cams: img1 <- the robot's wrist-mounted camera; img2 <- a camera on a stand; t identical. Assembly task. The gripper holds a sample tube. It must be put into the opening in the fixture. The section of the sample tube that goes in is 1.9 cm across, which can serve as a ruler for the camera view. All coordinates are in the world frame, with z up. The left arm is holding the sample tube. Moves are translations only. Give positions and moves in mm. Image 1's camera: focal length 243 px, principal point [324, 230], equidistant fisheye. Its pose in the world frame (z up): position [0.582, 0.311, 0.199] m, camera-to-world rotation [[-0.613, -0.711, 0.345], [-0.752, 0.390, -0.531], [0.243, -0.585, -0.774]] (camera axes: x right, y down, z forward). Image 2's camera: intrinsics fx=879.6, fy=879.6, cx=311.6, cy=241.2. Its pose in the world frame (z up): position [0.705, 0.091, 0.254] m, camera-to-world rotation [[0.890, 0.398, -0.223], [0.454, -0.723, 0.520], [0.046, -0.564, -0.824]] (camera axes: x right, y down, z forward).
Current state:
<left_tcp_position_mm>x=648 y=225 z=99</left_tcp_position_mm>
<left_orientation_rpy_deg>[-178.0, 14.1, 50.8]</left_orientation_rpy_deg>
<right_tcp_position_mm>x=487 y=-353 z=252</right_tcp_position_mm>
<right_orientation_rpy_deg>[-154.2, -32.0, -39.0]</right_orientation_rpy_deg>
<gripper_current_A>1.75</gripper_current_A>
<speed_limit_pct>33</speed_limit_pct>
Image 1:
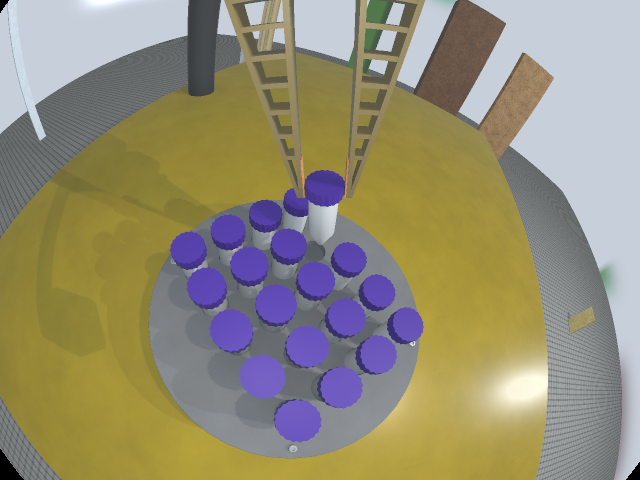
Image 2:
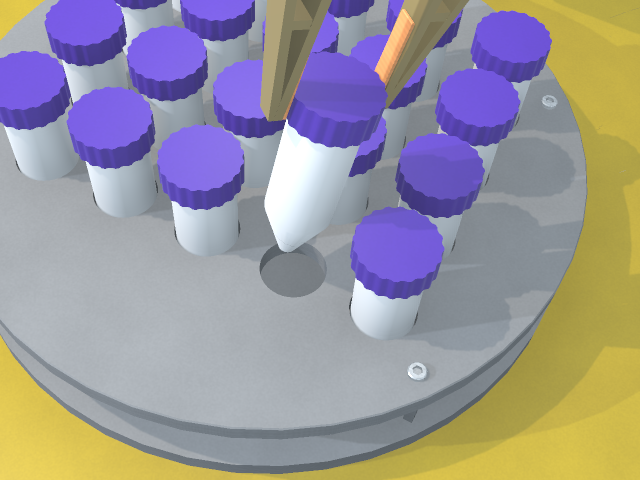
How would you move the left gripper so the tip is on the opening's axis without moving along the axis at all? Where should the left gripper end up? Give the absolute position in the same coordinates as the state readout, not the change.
x=650 y=227 z=99
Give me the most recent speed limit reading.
33%
